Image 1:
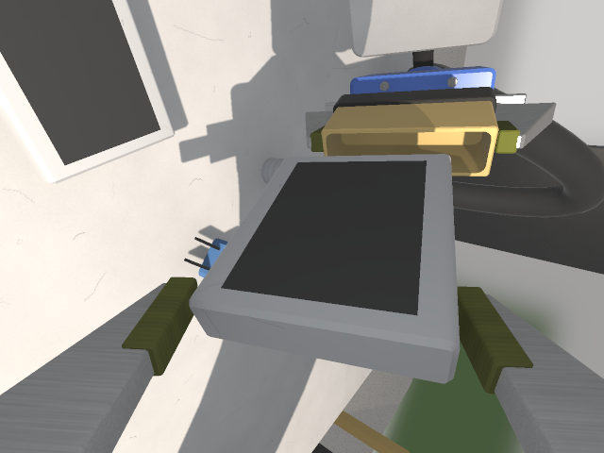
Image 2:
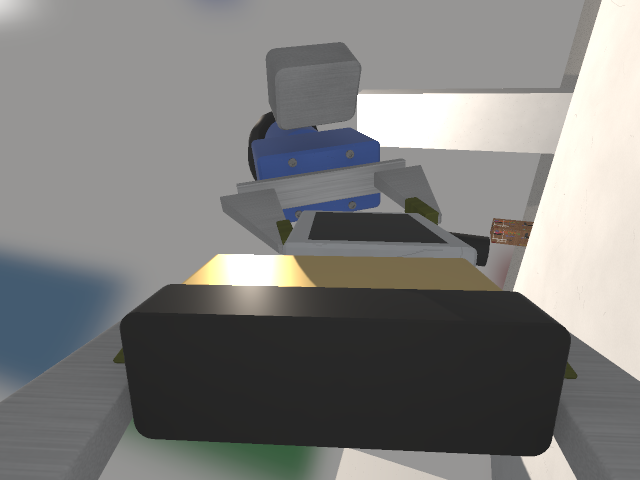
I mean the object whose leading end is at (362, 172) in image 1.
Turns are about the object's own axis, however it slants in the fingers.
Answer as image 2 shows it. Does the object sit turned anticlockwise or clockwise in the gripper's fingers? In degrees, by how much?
clockwise, 9°
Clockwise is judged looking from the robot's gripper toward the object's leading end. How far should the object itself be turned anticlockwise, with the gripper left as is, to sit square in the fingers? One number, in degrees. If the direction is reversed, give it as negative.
-9
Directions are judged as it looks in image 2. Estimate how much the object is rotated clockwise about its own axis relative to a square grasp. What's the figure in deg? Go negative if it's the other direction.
9
